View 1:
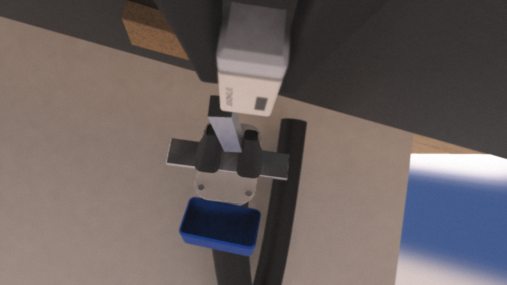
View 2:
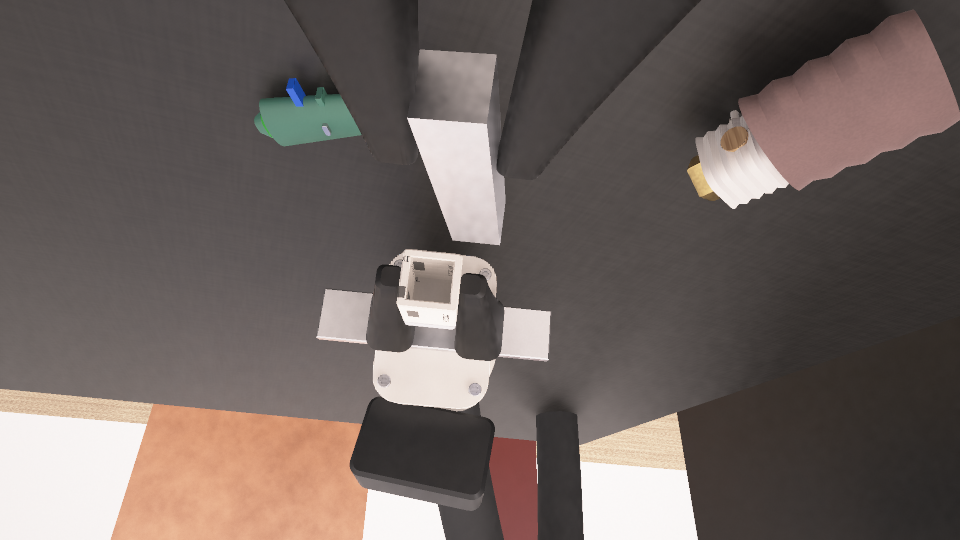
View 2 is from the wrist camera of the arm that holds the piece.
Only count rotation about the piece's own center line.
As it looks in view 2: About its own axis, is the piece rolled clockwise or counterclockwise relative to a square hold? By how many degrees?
2° clockwise
